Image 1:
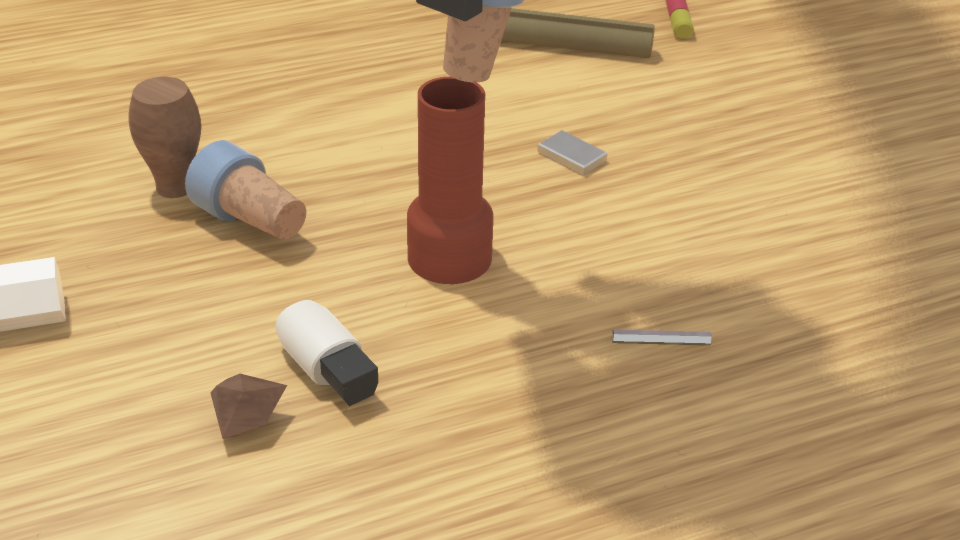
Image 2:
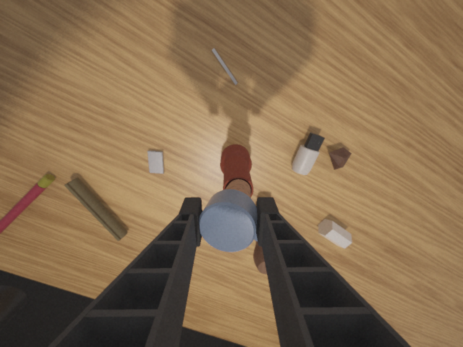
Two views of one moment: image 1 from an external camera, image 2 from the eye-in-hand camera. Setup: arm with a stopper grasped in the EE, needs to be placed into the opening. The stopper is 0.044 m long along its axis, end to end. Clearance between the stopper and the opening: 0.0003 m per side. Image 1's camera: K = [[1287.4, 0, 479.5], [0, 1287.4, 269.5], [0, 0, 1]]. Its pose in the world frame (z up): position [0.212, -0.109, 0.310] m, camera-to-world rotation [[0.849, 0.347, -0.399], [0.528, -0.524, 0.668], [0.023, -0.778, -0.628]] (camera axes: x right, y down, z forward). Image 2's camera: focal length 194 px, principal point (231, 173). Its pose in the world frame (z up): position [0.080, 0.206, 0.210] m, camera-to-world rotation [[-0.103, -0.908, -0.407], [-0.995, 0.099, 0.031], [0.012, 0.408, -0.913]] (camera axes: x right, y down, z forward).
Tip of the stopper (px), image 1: (466, 71)
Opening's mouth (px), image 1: (451, 93)
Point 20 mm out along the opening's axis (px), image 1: (452, 40)
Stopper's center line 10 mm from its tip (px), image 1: (472, 43)
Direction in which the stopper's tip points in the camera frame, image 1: [-0.19, 0.82, 0.54]
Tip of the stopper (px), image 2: (239, 190)
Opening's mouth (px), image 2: (238, 190)
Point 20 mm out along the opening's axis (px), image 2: (239, 205)
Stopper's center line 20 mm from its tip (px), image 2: (234, 204)
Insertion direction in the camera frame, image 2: [-0.01, -0.41, 0.91]
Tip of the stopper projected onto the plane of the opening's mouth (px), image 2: (238, 183)
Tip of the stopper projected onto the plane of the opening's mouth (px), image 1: (465, 99)
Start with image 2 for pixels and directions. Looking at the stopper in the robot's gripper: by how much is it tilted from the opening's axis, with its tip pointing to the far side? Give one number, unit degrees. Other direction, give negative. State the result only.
5
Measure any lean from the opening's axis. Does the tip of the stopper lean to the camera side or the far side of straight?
It leans to the far side, by 5°.
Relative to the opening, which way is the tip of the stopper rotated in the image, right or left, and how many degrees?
Right, 10 degrees
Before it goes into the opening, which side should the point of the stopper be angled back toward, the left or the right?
It should be angled back toward the left.
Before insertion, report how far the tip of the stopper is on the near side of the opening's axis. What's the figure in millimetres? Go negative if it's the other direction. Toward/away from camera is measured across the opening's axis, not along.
6.2
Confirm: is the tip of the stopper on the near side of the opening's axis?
Yes
